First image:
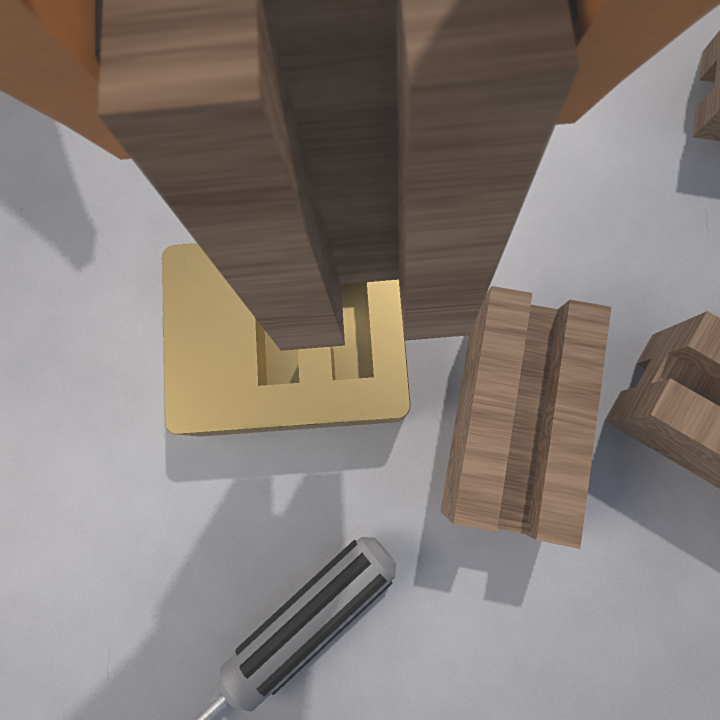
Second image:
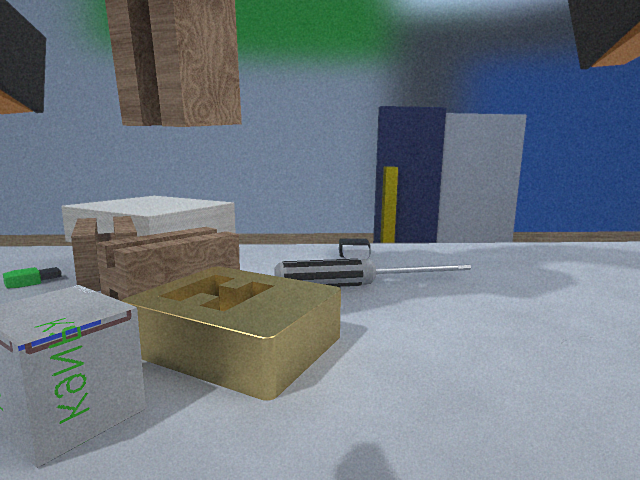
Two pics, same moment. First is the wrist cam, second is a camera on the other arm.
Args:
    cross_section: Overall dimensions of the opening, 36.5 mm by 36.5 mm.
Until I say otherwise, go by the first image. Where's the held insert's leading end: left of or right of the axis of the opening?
right
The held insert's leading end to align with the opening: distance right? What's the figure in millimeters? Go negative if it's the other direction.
-19
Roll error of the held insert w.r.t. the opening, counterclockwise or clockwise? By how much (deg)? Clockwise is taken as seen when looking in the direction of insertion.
0 degrees
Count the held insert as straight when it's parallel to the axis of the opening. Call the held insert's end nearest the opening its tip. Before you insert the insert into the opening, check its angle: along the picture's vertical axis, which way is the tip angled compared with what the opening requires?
Down
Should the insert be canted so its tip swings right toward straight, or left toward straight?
Left
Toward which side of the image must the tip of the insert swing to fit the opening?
Left
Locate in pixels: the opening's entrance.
x=312, y=324
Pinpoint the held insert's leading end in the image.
x=367, y=255
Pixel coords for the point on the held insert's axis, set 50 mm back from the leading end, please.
x=344, y=78
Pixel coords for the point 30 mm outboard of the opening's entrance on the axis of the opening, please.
x=300, y=301
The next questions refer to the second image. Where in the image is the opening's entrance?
x=218, y=290
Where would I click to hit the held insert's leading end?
x=184, y=124
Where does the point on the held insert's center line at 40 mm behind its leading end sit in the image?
x=174, y=25
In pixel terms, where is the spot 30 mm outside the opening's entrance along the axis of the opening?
x=216, y=225
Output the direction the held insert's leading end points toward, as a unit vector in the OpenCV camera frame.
[0.00, 0.95, 0.30]
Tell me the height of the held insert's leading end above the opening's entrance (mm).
73 mm
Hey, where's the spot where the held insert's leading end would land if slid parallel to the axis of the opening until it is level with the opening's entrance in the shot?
x=193, y=282
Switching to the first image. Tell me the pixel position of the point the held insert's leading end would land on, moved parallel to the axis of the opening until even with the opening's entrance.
x=371, y=330
